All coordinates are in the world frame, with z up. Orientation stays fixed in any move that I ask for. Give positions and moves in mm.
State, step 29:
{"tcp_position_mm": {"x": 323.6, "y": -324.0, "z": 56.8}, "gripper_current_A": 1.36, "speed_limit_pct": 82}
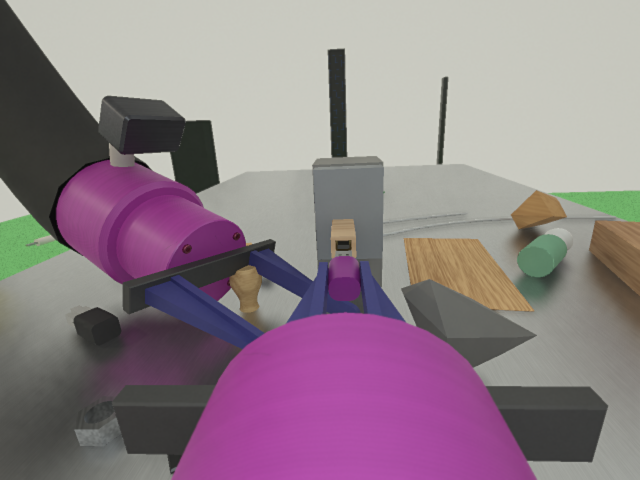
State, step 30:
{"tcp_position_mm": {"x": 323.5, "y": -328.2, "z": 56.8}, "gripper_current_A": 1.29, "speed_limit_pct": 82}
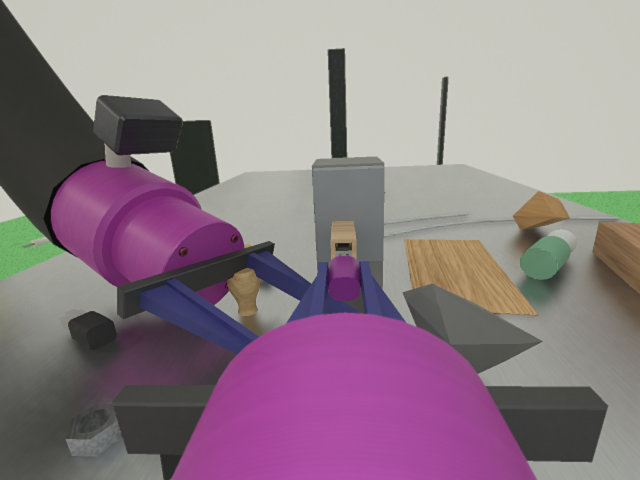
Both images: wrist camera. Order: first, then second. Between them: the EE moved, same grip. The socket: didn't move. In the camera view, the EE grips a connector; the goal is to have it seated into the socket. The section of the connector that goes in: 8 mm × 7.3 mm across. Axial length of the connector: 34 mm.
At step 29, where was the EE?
{"x": 323.6, "y": -324.0, "z": 56.8}
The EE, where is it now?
{"x": 323.5, "y": -328.2, "z": 56.8}
